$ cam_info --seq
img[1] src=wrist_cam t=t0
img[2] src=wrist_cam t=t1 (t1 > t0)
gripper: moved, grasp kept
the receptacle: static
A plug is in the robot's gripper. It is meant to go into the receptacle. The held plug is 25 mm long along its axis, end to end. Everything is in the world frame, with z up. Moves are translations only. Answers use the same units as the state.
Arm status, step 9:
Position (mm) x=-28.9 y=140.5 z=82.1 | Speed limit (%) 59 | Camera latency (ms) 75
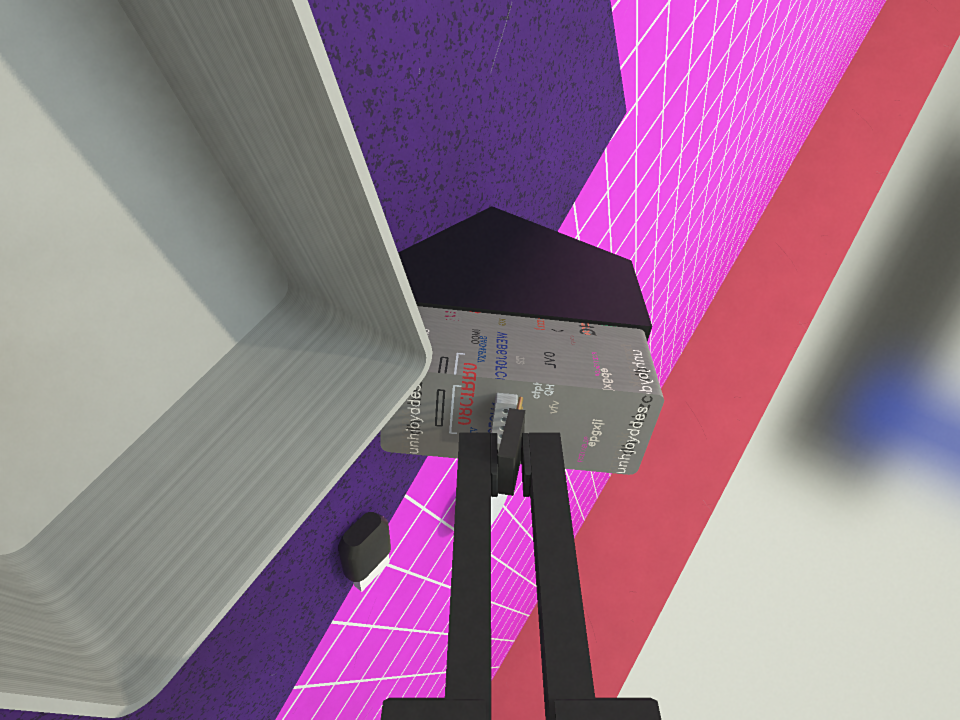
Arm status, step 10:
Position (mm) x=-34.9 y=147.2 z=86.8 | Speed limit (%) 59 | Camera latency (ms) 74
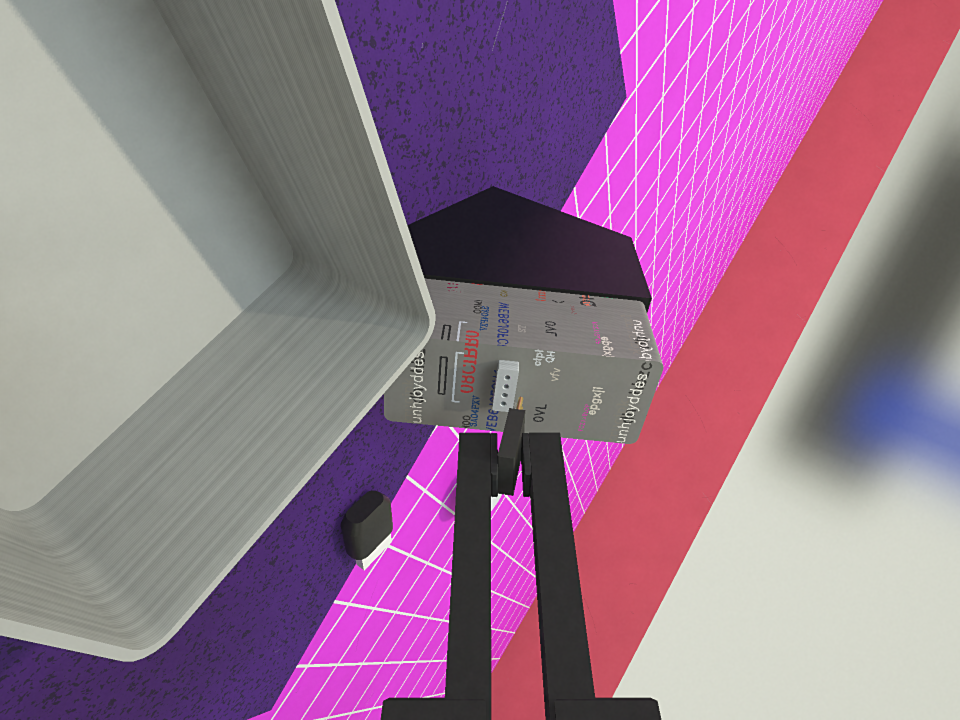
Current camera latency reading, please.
74 ms
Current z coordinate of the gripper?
86.8 mm
